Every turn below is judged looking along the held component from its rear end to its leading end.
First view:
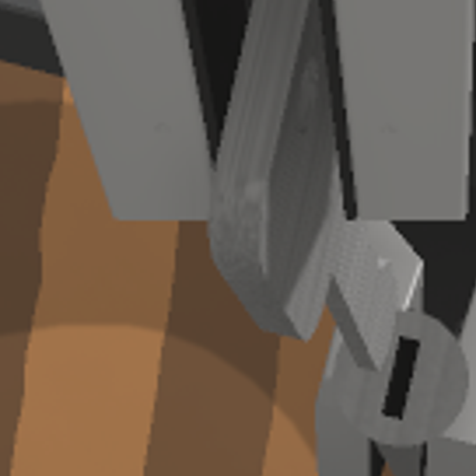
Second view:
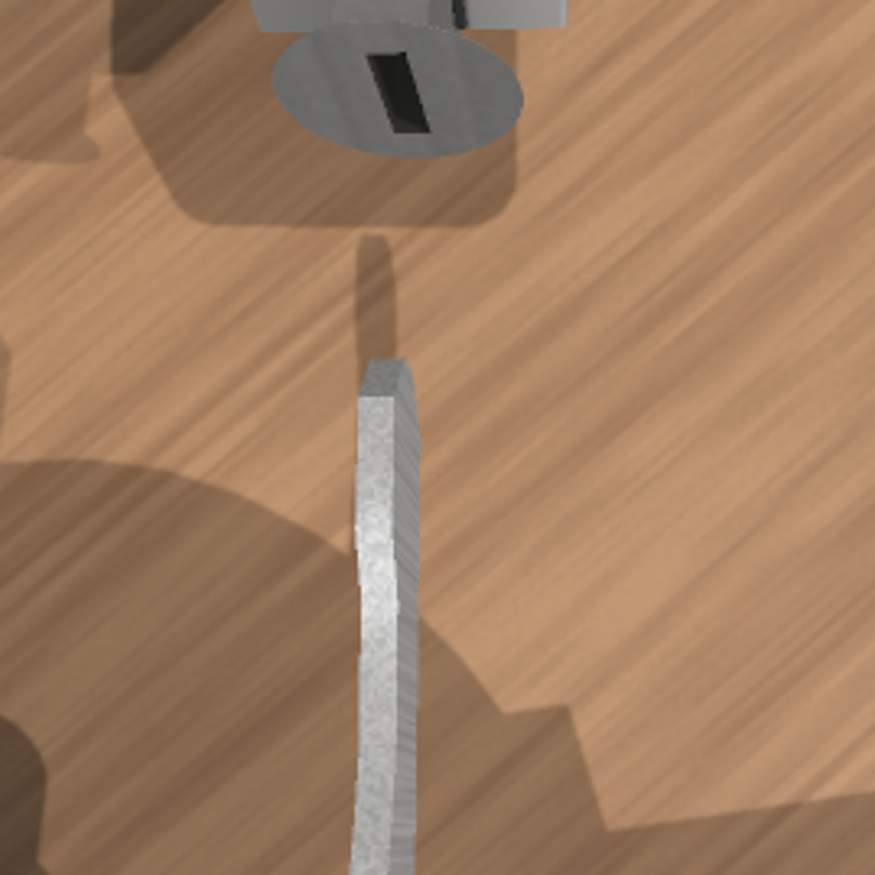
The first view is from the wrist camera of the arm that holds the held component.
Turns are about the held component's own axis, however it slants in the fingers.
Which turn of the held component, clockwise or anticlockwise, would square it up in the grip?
anticlockwise
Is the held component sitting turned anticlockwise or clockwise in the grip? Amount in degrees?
clockwise, 14°
